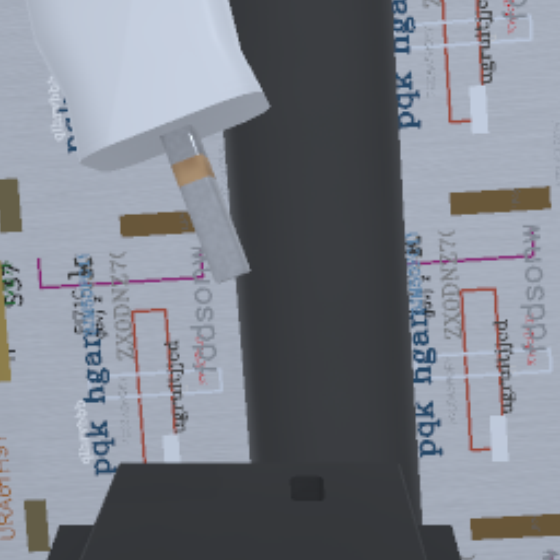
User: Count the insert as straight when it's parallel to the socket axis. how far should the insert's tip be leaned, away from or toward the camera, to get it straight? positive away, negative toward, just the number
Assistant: +11°

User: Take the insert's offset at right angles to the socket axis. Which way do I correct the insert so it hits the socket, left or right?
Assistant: right

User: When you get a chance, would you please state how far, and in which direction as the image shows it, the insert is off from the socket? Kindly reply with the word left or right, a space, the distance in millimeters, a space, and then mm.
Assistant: left 7 mm

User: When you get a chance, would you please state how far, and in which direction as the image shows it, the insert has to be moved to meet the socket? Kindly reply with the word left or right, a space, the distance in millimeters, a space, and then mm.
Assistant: right 7 mm

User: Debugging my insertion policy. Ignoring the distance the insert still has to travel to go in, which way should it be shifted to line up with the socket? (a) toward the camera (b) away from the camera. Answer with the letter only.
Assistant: b

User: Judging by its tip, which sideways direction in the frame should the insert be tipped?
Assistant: Left
